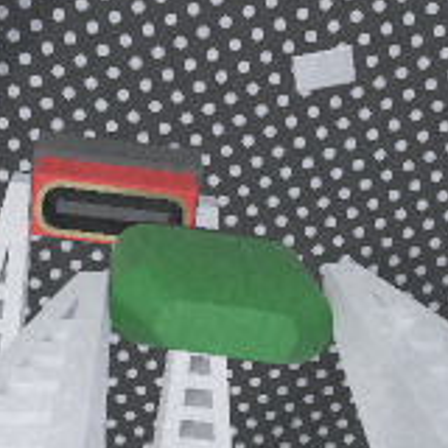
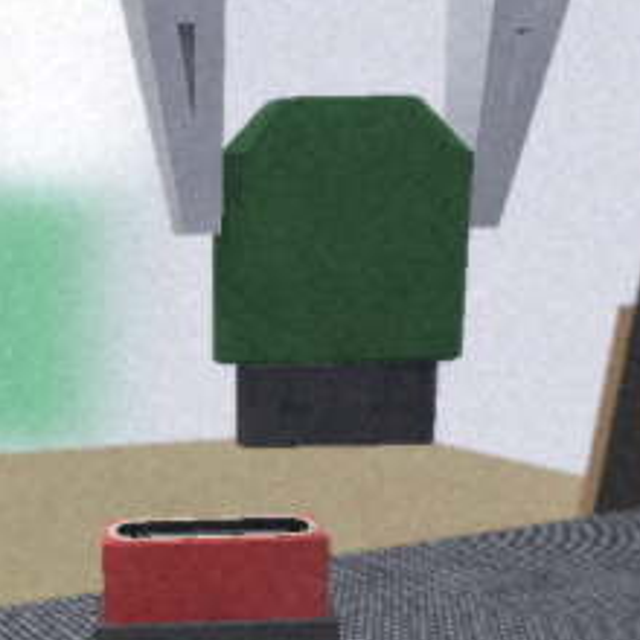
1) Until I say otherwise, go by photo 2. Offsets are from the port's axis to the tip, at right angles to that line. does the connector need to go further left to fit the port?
yes
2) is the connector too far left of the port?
no
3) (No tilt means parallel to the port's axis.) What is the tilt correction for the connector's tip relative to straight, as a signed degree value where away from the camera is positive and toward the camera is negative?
+6°
